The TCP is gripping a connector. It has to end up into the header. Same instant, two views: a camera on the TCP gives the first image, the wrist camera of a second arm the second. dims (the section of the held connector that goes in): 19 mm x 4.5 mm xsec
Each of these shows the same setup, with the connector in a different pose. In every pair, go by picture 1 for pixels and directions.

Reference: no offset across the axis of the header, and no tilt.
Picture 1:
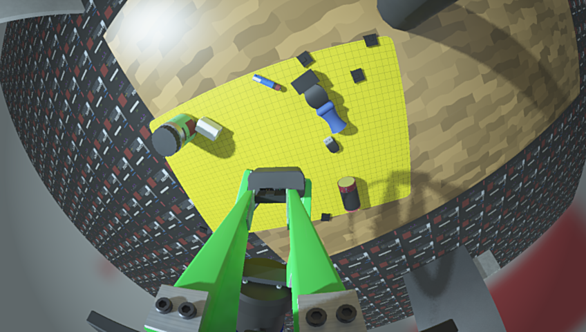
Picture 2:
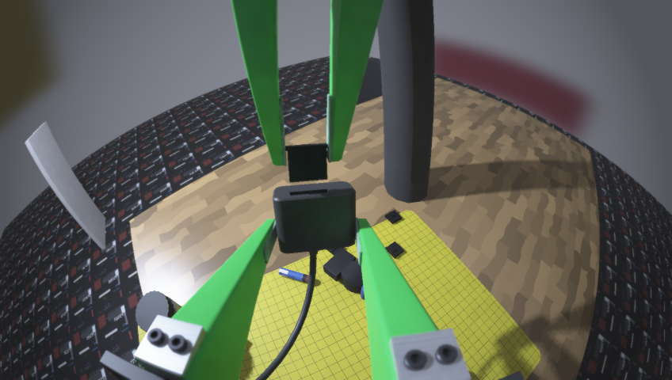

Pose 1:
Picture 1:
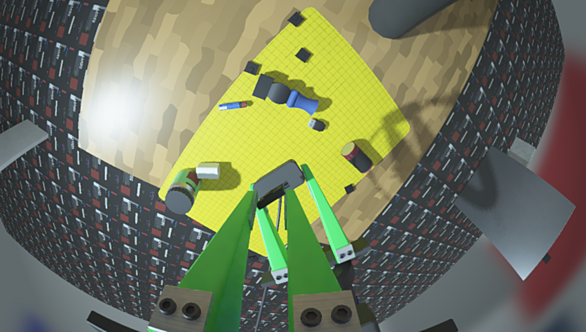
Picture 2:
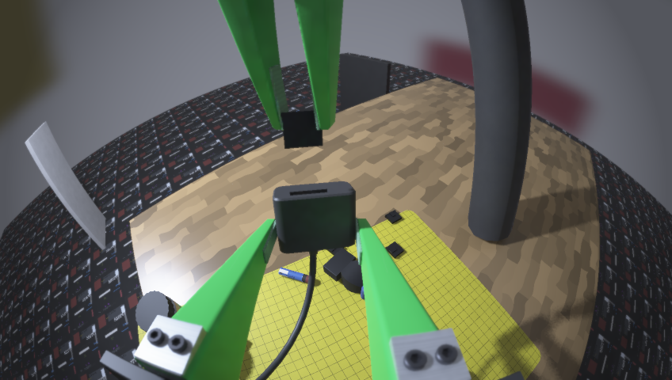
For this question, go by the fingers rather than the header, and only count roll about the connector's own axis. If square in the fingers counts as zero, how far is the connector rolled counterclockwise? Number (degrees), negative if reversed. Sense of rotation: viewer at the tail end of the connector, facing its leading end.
32
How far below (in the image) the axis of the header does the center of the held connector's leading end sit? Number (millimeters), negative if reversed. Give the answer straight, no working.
-1.9
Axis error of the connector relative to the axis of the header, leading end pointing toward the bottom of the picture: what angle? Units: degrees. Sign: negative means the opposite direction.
1
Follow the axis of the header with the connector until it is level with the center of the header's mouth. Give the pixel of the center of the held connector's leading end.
(275, 187)
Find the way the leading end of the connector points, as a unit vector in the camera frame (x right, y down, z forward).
[0.01, -0.08, 1.00]
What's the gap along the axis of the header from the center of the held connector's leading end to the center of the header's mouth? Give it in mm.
23.0 mm

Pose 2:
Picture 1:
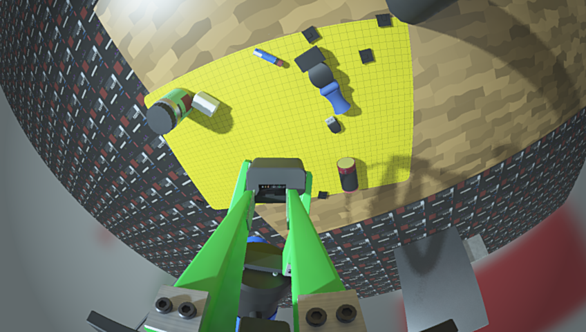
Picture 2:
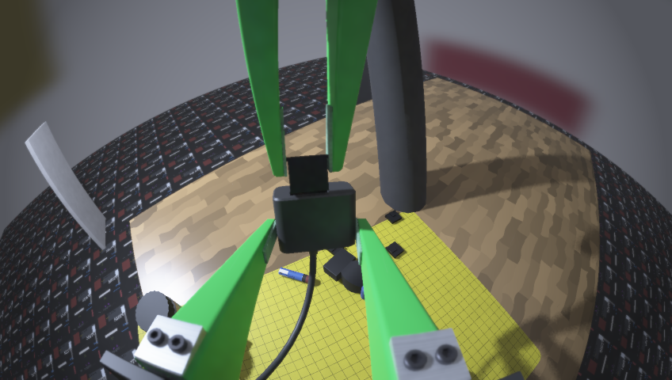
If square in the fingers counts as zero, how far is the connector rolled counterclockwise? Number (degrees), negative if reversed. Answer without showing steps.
0
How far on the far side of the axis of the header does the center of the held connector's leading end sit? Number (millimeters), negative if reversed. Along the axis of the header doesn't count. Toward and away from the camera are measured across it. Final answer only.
3.6
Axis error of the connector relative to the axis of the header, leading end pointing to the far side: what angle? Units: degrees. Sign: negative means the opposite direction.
9
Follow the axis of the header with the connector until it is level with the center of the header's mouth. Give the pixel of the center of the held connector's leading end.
(272, 192)
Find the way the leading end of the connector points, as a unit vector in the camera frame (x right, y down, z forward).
[-0.03, -0.11, 0.99]
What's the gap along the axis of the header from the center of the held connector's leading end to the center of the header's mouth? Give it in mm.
1.6 mm

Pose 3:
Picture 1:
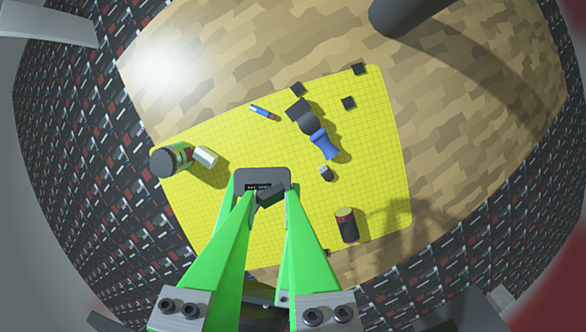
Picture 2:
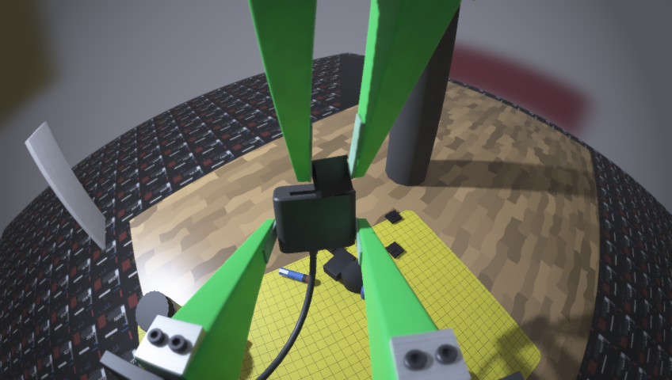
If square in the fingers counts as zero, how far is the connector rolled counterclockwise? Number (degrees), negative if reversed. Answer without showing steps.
26
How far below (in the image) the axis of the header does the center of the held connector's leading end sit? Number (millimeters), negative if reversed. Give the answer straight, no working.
9.6
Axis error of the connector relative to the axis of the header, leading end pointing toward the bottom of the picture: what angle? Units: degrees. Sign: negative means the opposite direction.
17
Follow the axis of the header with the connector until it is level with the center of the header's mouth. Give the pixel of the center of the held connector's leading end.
(275, 200)
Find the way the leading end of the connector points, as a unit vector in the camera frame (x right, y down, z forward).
[0.13, 0.44, 0.89]
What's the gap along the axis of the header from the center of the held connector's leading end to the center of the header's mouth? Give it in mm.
1.2 mm
